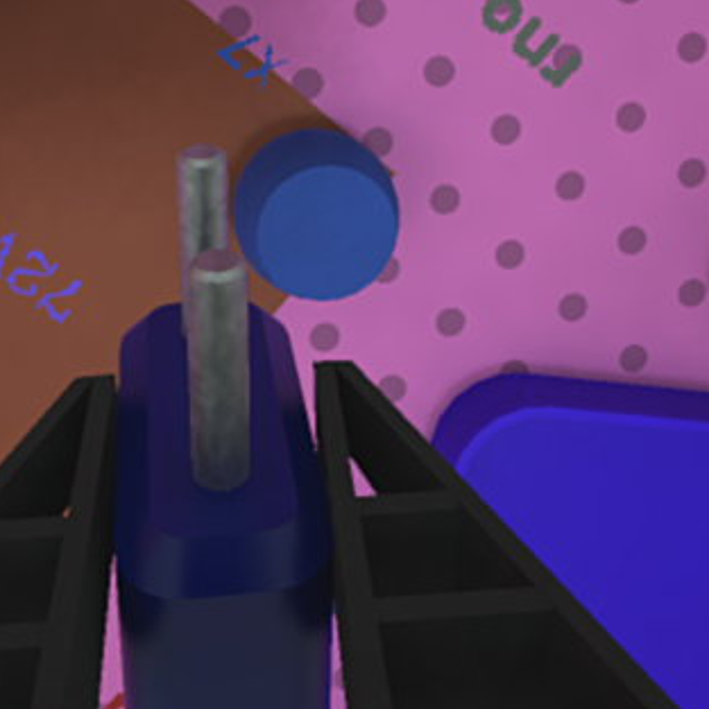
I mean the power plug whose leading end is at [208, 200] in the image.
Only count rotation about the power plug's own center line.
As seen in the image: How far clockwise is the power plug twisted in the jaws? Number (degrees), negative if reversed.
-4
